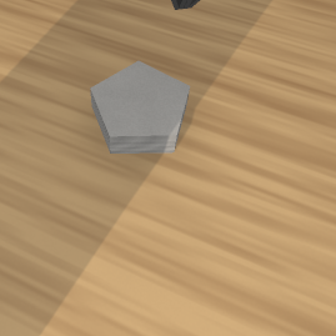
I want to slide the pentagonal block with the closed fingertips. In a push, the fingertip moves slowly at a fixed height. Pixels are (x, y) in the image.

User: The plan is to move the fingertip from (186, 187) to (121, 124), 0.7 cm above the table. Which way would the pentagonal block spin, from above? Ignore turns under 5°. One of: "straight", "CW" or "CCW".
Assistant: CW
